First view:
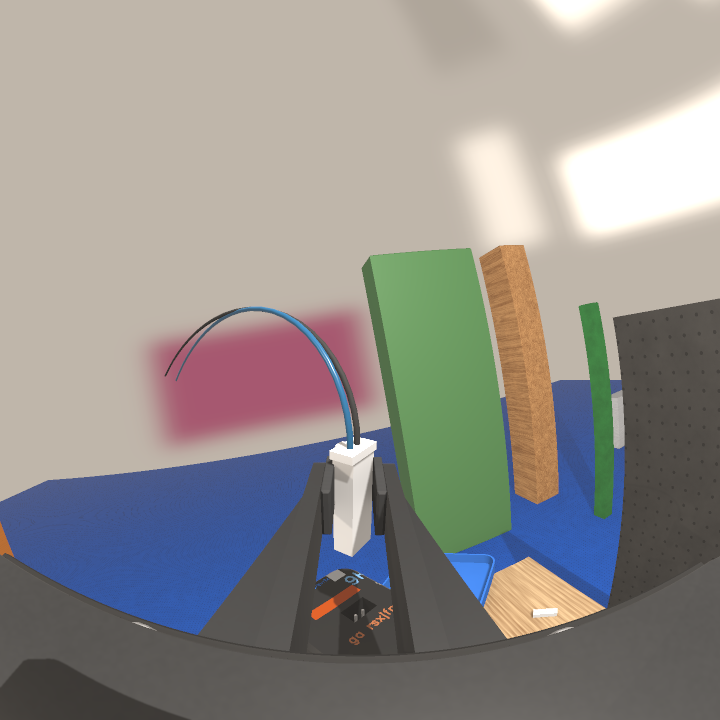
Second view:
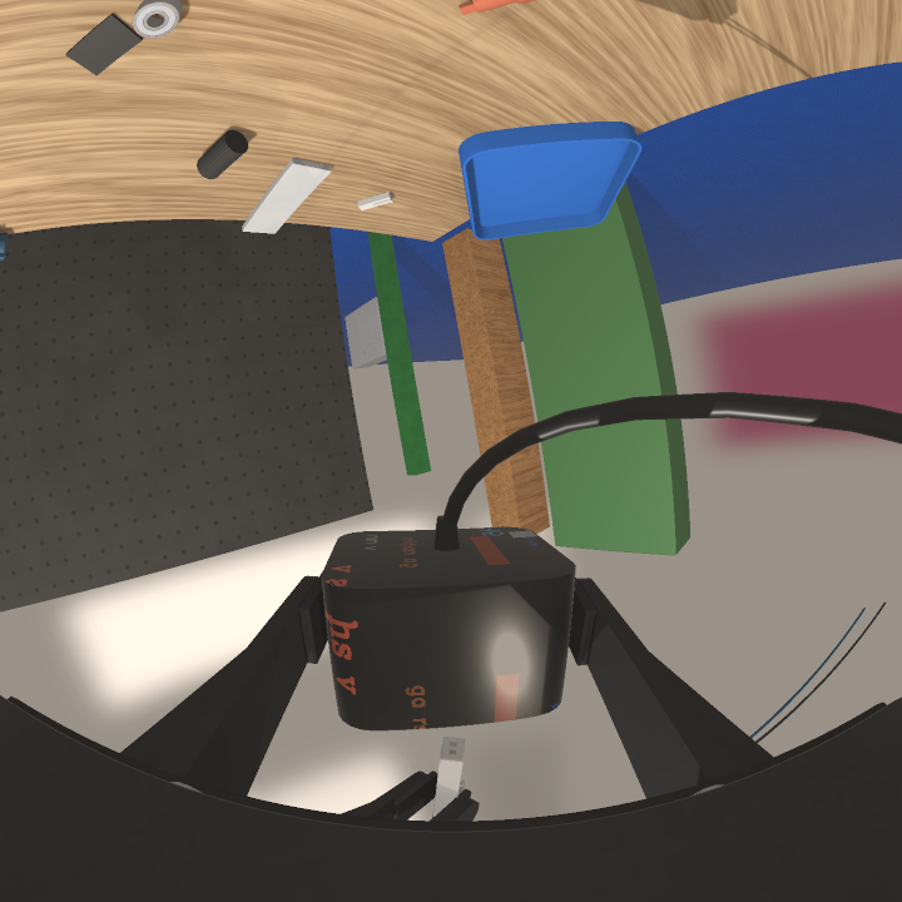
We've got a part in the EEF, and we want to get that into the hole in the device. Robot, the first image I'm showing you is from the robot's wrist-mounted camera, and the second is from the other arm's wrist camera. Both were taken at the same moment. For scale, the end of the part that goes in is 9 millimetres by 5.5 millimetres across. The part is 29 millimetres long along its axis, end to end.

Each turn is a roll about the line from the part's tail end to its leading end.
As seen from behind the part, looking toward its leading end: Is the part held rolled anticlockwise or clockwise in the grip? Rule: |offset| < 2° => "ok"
Clockwise
